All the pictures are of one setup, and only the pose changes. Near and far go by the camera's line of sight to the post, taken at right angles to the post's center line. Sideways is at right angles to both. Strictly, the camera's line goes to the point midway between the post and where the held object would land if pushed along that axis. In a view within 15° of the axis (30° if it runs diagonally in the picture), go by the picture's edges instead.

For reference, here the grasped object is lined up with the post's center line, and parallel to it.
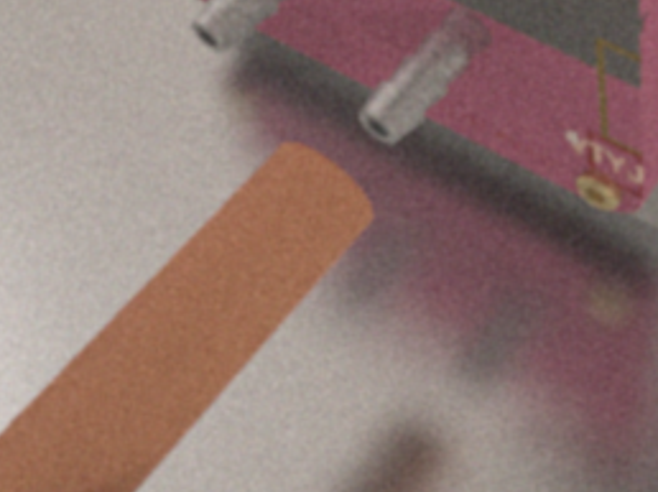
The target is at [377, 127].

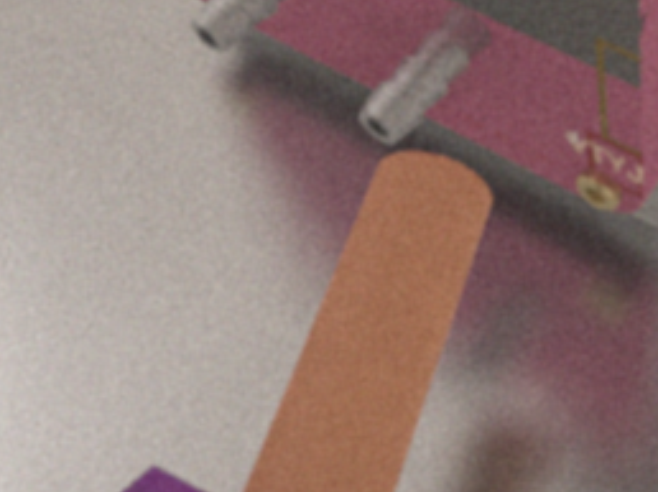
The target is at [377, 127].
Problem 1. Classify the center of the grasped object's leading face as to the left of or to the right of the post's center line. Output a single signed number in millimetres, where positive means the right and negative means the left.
8.1

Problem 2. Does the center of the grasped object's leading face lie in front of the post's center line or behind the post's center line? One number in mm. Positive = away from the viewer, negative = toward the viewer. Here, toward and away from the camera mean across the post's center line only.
-4.9

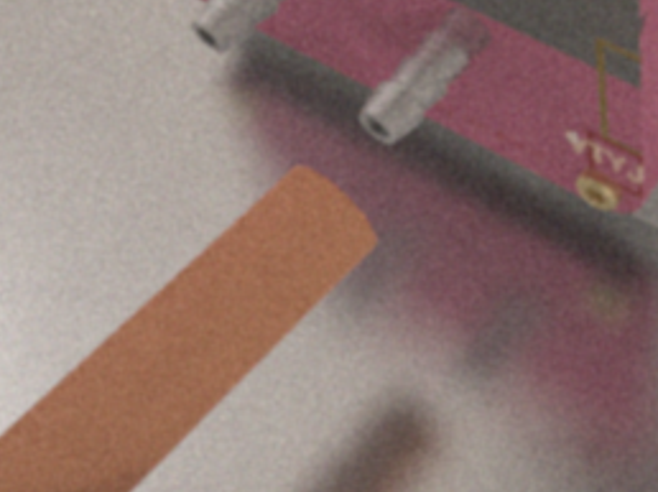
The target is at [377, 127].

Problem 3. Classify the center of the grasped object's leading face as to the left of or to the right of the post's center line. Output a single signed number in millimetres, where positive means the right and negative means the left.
2.2

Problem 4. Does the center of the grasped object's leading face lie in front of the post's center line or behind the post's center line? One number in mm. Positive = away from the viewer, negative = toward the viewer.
5.0

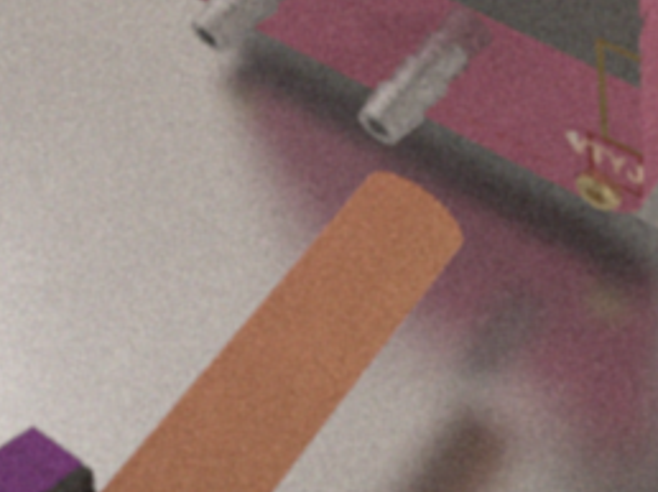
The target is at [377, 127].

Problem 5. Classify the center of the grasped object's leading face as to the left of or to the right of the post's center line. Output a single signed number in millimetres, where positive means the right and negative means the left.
8.4
